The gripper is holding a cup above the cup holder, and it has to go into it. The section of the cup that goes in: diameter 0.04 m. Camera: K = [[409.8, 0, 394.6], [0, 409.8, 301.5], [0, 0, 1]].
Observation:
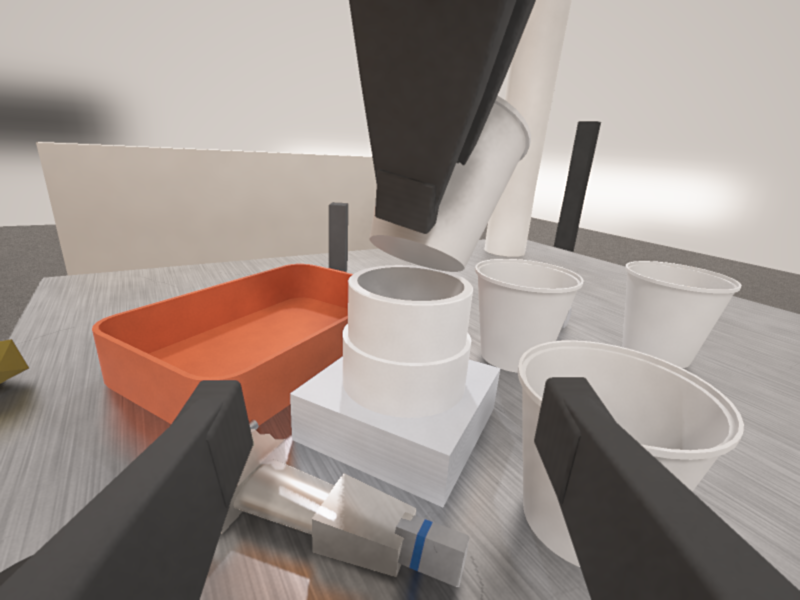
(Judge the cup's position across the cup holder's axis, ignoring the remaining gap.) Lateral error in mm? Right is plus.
2 mm
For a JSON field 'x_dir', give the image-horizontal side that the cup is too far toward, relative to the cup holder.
right
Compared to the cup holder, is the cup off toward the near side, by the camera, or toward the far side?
Toward the far side, 3 mm.
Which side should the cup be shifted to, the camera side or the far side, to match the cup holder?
The camera side, 3 mm.
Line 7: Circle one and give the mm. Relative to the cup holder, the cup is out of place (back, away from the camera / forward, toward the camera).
Back, away from the camera, 3 mm
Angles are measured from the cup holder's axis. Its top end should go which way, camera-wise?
Toward the camera.
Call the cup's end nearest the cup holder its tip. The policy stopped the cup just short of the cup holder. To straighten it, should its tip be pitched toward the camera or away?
Its tip should be pitched away from the camera.
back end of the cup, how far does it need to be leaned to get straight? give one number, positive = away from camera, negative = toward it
-27°
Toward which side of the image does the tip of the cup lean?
Left
